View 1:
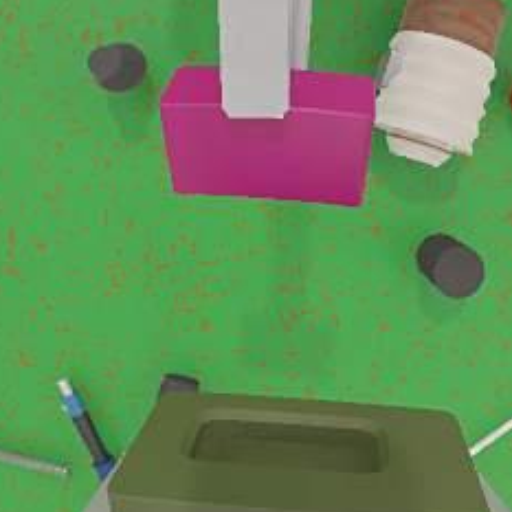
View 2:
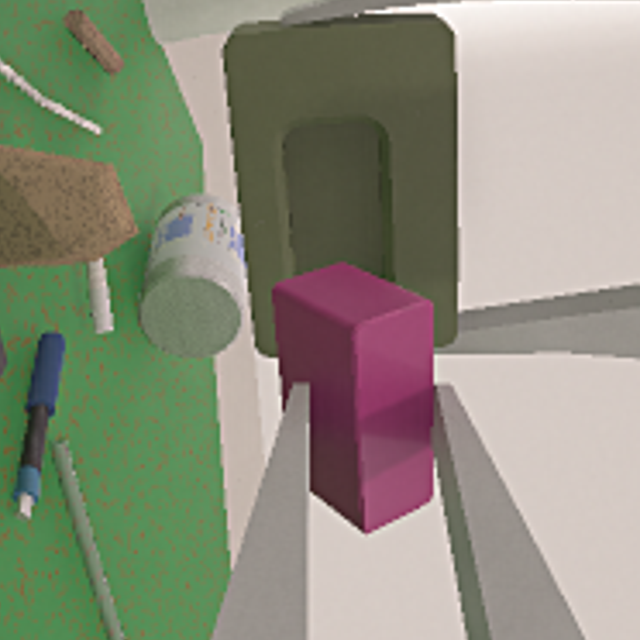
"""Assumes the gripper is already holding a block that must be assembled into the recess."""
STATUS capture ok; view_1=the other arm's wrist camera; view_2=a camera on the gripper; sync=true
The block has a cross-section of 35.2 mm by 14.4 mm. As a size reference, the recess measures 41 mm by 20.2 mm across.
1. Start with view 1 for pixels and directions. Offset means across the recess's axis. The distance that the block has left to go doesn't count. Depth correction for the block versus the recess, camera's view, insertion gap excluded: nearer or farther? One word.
nearer
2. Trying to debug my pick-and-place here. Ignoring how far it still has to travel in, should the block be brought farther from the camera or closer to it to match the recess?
Closer
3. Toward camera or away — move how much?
5.1 mm toward the camera.
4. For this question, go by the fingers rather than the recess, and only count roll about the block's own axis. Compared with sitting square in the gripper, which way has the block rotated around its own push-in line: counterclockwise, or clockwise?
It has rotated counterclockwise, by 4.8 degrees.
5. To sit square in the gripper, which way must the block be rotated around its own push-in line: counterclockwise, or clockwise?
It must be rotated clockwise, by 4.8 degrees.
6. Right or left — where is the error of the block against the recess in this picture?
Left
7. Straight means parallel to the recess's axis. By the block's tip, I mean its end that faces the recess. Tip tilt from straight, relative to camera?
34.9° away from the camera.
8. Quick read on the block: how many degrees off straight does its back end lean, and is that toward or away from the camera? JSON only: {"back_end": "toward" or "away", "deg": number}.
{"back_end": "toward", "deg": 34.9}
